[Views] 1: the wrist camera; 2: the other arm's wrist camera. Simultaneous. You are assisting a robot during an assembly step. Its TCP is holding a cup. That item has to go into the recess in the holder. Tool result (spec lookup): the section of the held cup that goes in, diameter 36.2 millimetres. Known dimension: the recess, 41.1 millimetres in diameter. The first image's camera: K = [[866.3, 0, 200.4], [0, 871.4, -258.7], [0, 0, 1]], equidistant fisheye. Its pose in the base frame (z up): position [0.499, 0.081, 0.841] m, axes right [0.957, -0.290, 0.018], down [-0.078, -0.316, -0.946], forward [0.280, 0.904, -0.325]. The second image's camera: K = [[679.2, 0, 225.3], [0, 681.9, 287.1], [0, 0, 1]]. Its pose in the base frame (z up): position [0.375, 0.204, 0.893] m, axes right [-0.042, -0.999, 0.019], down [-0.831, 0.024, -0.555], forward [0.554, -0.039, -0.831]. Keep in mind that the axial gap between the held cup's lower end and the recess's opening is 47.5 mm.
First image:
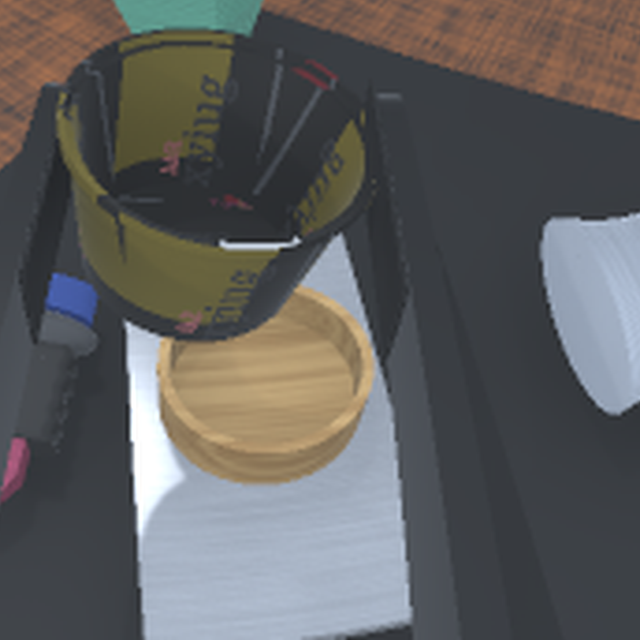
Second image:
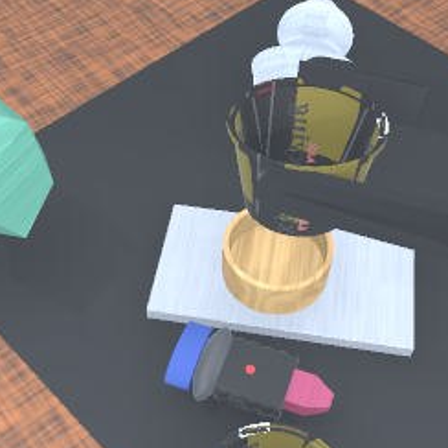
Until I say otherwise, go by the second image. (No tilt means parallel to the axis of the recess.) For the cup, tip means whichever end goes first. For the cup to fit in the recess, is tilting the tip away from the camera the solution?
Yes
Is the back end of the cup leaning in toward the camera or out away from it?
away
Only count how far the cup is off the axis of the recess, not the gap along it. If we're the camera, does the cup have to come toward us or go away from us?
away from us
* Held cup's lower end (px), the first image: [188, 257]
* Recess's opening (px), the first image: [266, 361]
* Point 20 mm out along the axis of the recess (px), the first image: [273, 313]
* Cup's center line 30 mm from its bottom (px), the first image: [221, 133]
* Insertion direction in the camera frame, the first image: [-0.02, 0.95, 0.32]
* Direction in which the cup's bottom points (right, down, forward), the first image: [-0.17, 0.94, 0.28]
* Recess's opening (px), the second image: [278, 244]
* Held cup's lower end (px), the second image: [297, 200]
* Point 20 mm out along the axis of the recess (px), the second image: [282, 212]
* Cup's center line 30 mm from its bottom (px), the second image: [306, 124]
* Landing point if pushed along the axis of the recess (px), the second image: [284, 279]
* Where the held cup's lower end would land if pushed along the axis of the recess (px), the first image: [186, 386]
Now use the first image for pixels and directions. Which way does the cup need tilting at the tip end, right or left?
Right
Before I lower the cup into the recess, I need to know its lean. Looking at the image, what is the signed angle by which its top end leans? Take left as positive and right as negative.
-8.6°
